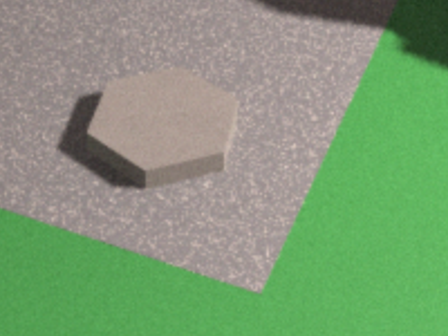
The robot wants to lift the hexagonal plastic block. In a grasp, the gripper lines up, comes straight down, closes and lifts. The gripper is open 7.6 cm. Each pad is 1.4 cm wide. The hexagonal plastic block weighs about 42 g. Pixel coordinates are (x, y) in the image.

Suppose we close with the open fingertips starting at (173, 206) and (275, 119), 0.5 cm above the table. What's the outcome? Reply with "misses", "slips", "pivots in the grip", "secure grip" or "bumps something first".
slips
